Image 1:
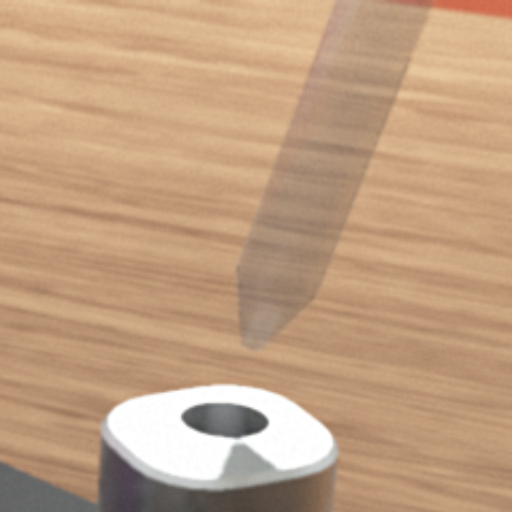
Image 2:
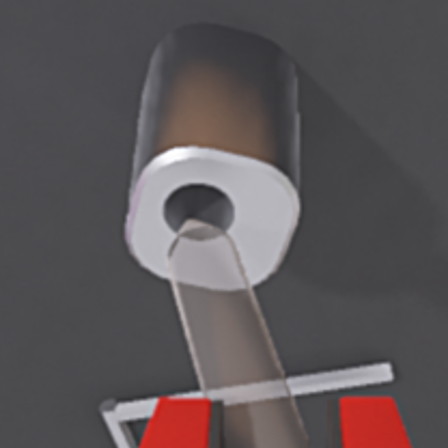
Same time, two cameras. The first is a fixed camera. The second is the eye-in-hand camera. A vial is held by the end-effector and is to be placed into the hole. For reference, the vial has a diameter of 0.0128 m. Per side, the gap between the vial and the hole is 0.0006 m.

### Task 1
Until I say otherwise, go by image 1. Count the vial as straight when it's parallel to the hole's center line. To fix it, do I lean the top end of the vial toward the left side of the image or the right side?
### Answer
Left side
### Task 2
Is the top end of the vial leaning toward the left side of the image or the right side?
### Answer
Right side
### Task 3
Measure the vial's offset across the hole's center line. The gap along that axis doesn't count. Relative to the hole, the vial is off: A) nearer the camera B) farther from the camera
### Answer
B
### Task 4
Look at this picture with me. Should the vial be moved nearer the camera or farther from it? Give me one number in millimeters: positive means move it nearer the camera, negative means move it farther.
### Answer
+4 mm
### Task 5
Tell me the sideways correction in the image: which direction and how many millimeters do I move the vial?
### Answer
Left, 3 mm
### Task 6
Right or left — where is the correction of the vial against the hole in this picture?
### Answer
Left
